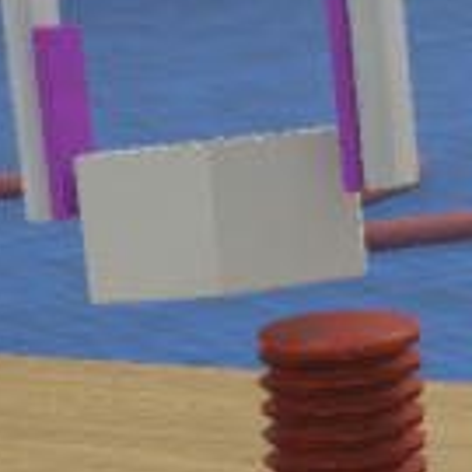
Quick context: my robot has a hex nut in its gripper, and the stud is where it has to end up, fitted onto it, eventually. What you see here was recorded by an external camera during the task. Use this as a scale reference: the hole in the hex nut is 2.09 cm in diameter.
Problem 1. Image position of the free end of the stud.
(338, 325)
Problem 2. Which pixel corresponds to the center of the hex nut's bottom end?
(231, 285)
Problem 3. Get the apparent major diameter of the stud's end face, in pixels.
154
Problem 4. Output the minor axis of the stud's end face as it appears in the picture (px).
30
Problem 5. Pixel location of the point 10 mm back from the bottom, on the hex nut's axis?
(222, 200)
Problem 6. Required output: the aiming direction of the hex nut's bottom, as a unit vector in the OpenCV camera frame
[0.11, 0.97, 0.21]
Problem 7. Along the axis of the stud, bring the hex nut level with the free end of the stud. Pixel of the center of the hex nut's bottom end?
(234, 319)
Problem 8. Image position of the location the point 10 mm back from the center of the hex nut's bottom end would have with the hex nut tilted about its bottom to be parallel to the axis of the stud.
(226, 201)
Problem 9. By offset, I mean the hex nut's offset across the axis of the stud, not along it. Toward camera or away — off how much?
7.7 mm away from the camera.
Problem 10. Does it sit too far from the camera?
Yes.
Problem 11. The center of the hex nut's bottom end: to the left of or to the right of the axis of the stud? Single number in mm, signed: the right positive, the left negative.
-12.3
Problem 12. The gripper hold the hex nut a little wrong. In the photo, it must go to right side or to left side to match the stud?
Right side
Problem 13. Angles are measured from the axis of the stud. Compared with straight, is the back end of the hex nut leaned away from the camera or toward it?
Away from the camera
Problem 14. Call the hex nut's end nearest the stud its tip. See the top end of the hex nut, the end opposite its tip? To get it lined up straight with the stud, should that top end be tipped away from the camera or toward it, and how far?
Toward the camera, 7 degrees.
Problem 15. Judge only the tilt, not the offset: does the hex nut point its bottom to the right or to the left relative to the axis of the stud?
right
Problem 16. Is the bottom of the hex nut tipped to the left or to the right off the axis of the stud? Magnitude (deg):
2° right
